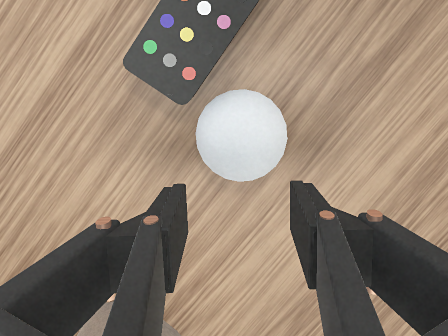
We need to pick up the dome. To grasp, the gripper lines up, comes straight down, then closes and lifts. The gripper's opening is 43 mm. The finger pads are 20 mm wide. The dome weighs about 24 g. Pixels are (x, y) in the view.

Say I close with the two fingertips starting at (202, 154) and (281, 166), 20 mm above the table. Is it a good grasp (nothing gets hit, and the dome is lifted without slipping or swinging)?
No.
